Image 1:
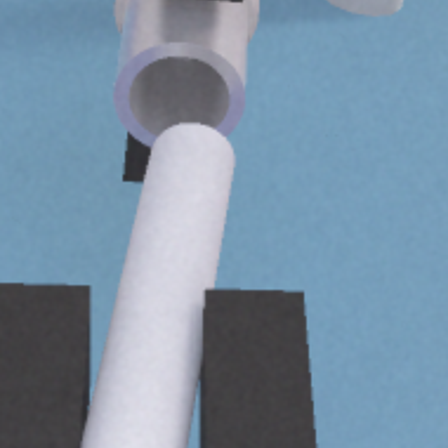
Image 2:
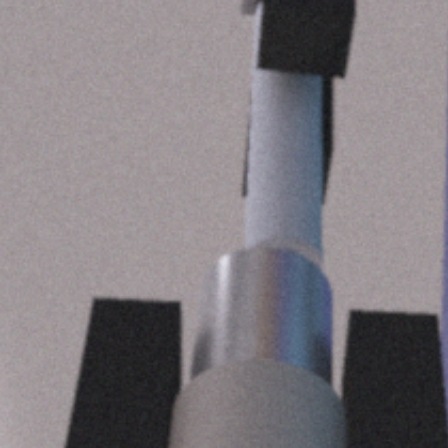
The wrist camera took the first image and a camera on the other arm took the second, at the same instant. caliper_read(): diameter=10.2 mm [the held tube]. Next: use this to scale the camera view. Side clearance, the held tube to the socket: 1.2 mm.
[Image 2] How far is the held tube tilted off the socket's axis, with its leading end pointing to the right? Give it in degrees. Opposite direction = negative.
1

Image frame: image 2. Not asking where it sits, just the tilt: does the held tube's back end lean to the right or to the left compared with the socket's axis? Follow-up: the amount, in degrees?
1° left

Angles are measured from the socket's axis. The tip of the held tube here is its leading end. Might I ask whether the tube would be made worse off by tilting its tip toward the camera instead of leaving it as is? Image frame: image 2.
No

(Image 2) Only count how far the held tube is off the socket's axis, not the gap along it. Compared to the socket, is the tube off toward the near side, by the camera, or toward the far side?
Toward the far side, 2.3 mm.

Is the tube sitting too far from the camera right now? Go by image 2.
Yes
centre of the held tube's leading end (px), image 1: [192, 158]
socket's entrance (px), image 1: [179, 99]
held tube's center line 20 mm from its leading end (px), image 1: [171, 263]
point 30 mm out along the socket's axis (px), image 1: [166, 256]
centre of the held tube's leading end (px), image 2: [283, 264]
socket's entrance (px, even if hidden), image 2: [265, 298]
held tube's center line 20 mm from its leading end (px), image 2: [285, 162]
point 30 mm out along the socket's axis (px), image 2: [272, 153]
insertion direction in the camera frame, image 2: [-0.05, 0.69, -0.72]
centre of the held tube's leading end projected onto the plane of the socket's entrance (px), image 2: [281, 312]
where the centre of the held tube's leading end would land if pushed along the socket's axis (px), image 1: [195, 115]

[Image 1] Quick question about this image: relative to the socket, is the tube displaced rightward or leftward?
It's displaced rightward.
